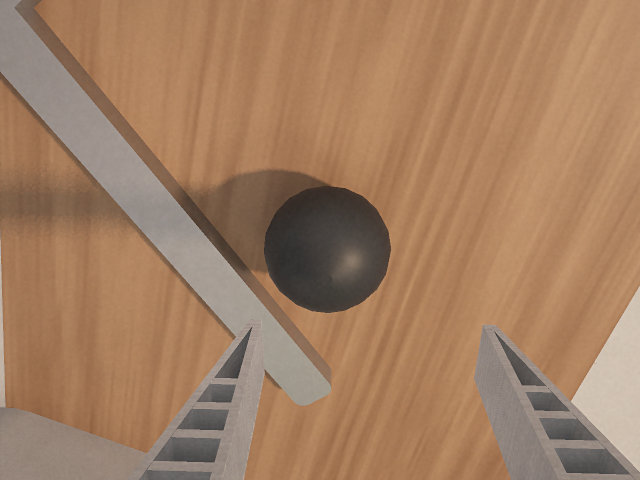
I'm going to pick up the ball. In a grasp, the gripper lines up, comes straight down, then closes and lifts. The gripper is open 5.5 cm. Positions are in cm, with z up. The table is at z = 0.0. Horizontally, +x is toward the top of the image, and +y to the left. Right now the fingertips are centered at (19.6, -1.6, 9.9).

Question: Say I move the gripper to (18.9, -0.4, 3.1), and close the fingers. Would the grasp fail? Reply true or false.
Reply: false

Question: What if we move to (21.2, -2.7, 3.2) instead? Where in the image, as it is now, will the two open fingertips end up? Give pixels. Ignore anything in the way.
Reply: (317, 198) and (468, 201)

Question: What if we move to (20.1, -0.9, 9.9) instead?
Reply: (236, 329) and (454, 334)
